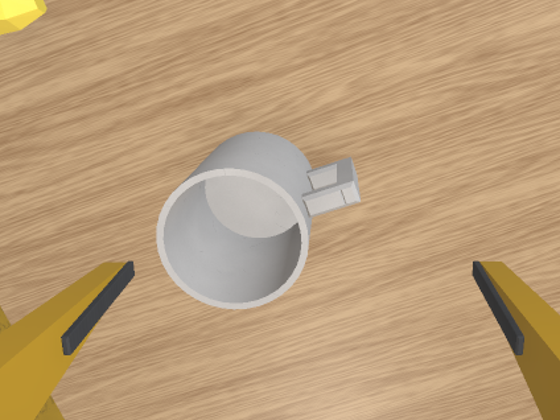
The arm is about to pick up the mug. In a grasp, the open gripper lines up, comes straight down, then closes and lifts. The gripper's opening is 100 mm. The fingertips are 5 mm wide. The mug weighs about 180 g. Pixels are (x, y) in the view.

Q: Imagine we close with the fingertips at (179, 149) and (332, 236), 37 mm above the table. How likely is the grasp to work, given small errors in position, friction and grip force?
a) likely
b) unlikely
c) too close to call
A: a
